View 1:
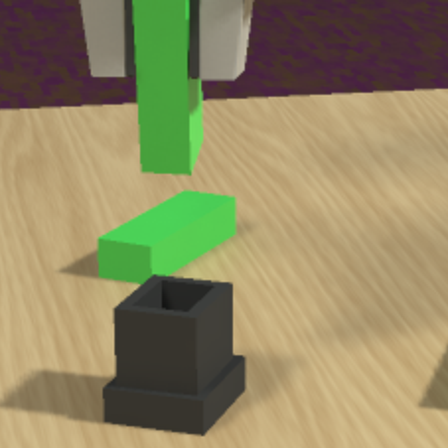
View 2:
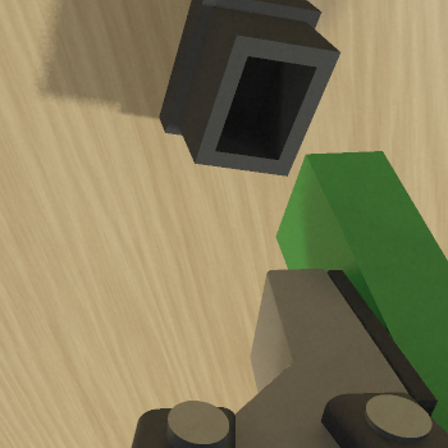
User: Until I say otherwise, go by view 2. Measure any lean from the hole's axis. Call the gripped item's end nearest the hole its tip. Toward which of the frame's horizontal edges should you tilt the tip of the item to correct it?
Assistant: Toward the bottom edge
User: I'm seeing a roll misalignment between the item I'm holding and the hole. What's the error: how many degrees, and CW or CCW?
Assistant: 10° CCW
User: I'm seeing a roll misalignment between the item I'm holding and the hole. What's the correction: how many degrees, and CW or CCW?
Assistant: 10° CW
